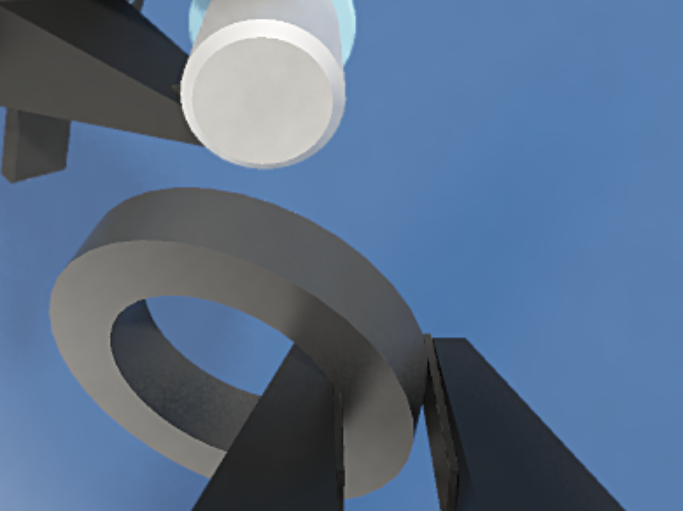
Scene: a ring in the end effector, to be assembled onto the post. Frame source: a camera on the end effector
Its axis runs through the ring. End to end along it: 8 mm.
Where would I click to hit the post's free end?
(262, 102)

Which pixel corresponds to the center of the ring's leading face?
(249, 324)

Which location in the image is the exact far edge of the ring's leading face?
(247, 425)

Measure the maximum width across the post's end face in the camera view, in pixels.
141 px

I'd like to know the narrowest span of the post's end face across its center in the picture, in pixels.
126 px

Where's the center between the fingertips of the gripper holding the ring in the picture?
(379, 361)

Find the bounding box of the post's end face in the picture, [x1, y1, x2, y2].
[192, 37, 332, 163]

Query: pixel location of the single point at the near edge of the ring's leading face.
(251, 194)

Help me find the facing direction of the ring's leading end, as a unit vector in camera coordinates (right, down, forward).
[0.31, -0.53, 0.79]

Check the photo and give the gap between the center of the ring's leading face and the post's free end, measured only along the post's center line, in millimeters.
34 mm

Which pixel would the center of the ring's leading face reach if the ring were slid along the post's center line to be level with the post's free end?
(264, 172)

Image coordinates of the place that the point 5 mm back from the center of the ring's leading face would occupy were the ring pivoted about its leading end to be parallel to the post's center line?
(245, 356)

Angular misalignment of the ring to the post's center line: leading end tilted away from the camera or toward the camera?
toward

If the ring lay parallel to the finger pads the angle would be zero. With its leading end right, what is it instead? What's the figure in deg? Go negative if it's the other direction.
+17.8

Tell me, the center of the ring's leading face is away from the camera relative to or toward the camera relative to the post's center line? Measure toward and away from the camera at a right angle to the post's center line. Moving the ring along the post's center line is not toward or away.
away

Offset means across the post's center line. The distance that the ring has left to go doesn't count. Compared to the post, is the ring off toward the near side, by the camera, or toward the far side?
Toward the far side, 12 mm.

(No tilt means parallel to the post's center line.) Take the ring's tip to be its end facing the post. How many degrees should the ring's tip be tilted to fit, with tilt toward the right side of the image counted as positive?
-16.2°

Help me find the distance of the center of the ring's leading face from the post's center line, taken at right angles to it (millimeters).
12 mm
